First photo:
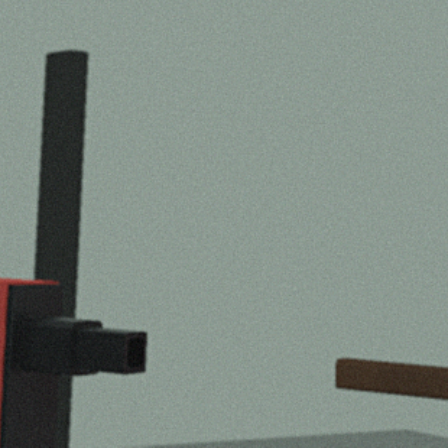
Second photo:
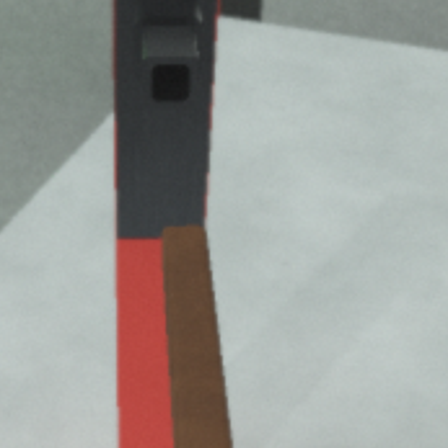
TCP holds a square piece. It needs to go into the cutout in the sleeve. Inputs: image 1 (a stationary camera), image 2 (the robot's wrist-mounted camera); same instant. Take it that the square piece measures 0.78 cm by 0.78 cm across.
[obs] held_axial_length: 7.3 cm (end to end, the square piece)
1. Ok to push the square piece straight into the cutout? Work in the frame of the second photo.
Yes. It's lined up and straight, so guide it straight in.
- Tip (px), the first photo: (341, 373)
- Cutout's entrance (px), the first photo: (135, 353)
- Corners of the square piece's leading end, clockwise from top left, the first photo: (335, 358), (348, 357), (347, 387), (334, 389)
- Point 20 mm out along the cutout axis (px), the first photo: (194, 358)
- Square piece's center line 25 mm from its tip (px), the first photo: (430, 381)
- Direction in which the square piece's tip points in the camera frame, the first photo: [-0.85, 0.04, 0.52]
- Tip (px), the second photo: (184, 245)
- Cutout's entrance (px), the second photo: (170, 83)
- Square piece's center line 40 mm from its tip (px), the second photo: (197, 393)
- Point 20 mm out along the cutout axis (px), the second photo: (173, 125)
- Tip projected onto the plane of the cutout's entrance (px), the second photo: (171, 83)
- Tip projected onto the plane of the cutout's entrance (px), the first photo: (135, 352)
